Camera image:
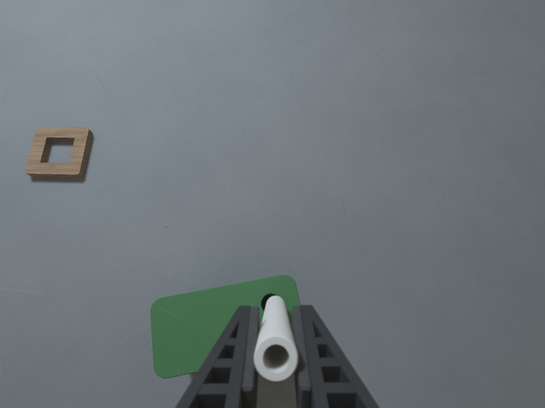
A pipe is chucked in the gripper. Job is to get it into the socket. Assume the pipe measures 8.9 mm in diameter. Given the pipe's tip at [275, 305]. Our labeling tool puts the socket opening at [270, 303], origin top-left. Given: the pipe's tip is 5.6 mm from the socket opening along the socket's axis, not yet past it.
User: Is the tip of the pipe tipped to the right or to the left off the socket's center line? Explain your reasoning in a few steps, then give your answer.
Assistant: Tip at [275, 305]
50 mm back along its center line: [275, 325]
If it were straight, that would be at [280, 303]
The difference has a component of 4.7 px to the left
At about 3.18 px/mm, that's 4.7 / 3.18 = 1.5 mm
Its tail end leans asin(1.5 / 50) = 2° that way, so its tip points to the right
Answer: right

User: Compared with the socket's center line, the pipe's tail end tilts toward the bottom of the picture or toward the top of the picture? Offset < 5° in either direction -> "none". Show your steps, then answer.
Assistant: Tip at [275, 305]
50 mm back along its center line: [275, 325]
If it were straight, that would be at [280, 303]
The difference has a component of 21.8 px toward the bottom of the picture
At about 3.36 px/mm, that's 21.8 / 3.36 = 6.5 mm
Its tail end leans asin(6.5 / 50) = 7° that way, so its tip points toward the top of the picture
Answer: down

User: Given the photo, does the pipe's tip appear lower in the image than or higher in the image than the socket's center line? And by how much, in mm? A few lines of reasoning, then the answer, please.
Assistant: Tip at [275, 305], socket at [270, 303]
Gap along the axis ≈ 5.6 mm
Pushed straight in, it lands at [275, 305]
Its miss has a component of 2.1 px toward the bottom of the picture
Scale that way ≈ 2.17 px/mm
Offset = 2.1 / 2.17 = 1.0 mm
Answer: 1.0 mm lower

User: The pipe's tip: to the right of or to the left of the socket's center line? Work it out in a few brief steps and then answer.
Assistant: Tip at [275, 305], socket at [270, 303]
Gap along the axis ≈ 5.6 mm
Pushed straight in, it lands at [275, 305]
Its miss has a component of 4.2 px to the right
Scale that way ≈ 2.08 px/mm
Offset = 4.2 / 2.08 = 2.0 mm
Answer: right
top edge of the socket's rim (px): [270, 293]
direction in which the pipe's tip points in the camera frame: [0.00, 0.19, 0.98]
